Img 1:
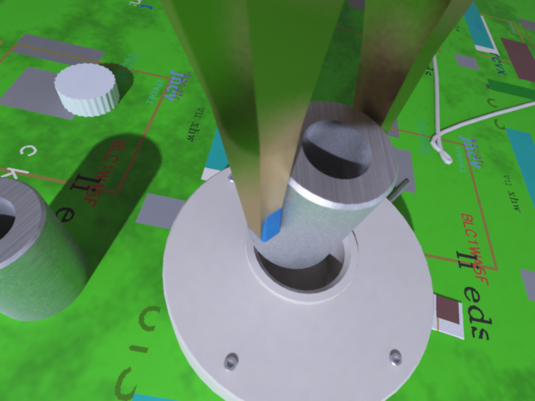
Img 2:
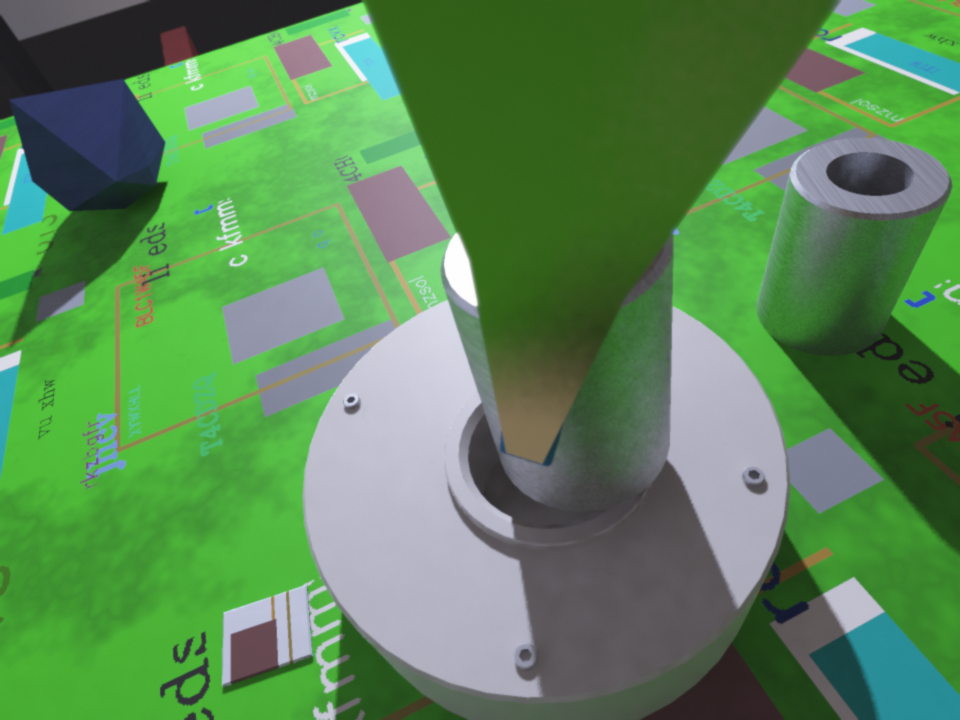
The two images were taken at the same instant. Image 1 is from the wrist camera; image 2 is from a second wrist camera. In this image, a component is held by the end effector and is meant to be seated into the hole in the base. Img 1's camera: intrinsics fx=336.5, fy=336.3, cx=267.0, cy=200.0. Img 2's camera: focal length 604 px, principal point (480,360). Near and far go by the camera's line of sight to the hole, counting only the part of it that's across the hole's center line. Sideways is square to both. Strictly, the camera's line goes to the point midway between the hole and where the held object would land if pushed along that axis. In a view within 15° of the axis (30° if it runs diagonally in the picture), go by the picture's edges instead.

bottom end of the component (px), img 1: (292,224)
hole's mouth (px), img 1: (302,244)
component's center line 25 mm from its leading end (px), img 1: (308,196)
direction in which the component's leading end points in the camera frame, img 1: [-0.18, 0.47, 0.86]
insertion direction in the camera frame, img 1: [-0.16, 0.53, 0.83]
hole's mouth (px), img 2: (547,444)
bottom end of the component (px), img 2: (581,435)
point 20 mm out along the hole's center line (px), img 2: (540,393)
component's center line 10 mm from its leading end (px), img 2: (577,407)
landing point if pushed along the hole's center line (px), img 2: (582,449)
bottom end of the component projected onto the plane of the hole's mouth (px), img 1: (289,230)

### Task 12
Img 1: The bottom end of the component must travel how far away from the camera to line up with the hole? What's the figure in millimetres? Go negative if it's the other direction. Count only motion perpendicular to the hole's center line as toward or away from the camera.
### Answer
-2.7

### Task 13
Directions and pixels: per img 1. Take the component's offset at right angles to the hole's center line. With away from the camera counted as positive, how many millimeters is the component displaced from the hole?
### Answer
2.7 mm

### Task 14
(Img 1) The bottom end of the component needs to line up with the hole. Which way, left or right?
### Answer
right

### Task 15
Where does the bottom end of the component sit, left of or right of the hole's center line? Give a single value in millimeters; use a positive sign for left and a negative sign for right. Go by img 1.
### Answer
7.9

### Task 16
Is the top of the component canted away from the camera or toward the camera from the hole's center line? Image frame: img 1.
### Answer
toward

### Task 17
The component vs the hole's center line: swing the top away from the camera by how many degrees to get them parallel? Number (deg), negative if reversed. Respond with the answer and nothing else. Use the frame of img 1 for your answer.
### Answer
3
